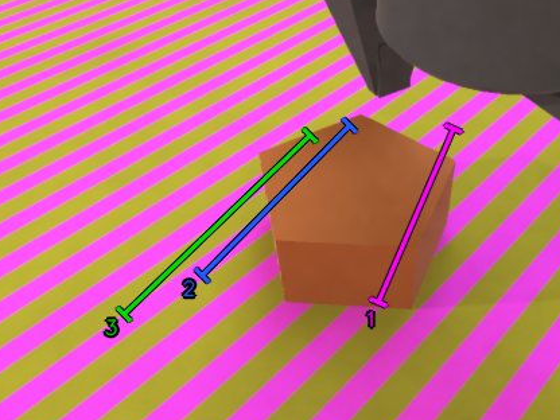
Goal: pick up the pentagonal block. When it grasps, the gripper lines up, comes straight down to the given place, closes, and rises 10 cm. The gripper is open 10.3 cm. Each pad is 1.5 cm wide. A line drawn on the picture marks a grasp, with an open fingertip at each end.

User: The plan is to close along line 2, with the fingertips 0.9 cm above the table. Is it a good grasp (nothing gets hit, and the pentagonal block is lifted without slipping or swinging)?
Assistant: No
